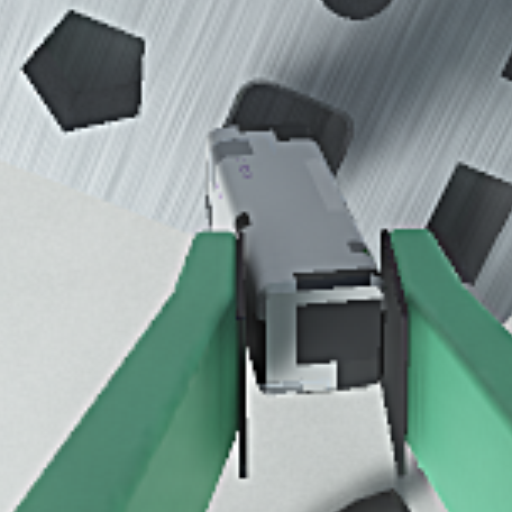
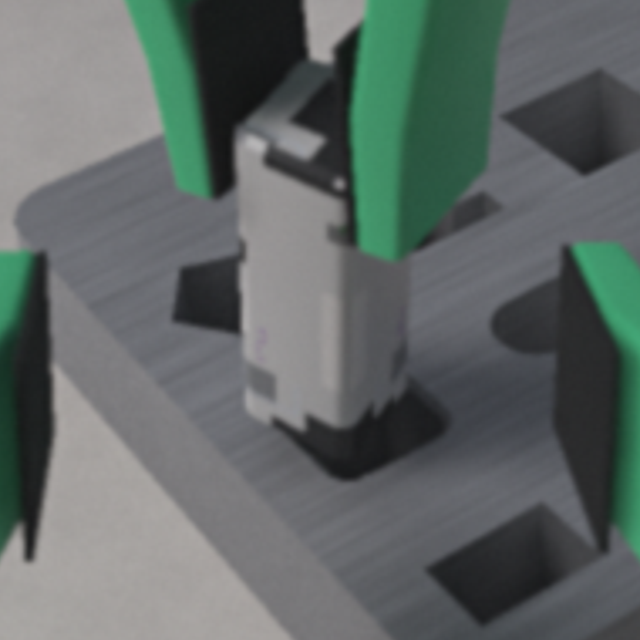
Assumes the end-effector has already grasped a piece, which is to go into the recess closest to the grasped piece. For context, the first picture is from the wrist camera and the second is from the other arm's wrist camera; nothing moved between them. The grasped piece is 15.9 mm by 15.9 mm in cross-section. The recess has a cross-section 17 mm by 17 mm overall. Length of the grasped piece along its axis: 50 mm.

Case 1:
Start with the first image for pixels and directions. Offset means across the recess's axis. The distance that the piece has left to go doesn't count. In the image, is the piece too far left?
Yes

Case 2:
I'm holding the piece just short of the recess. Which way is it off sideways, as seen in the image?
Left.

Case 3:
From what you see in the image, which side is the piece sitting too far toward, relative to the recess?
The left

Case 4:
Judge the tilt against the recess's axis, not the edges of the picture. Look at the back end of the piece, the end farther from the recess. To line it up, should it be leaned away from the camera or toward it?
Toward it

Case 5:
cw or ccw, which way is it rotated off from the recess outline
ccw

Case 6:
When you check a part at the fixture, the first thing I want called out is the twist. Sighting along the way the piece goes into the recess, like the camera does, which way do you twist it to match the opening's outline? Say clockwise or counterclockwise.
clockwise

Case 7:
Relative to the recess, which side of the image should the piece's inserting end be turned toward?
Right

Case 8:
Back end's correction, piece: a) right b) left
b

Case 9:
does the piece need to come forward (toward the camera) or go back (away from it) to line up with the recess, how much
forward, 2 mm
